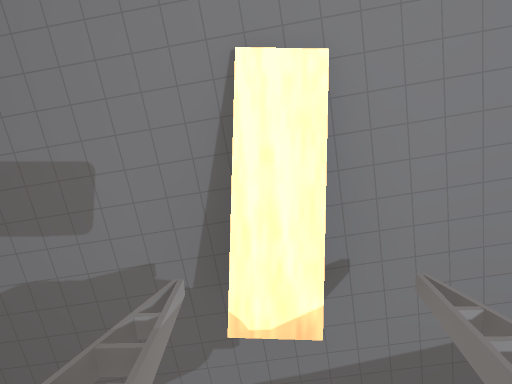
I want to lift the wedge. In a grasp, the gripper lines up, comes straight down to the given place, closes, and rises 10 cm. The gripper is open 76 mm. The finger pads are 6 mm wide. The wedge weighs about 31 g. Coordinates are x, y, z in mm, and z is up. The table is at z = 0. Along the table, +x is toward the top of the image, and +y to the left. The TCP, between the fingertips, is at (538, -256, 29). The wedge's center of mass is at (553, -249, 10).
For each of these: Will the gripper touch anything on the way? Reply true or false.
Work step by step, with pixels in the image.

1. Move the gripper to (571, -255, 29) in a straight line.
Path of the gripper's tip: (298, 284) to (297, 186)
Height above the table: 29 mm to 29 mm
Nothing is in the way.
Answer: false
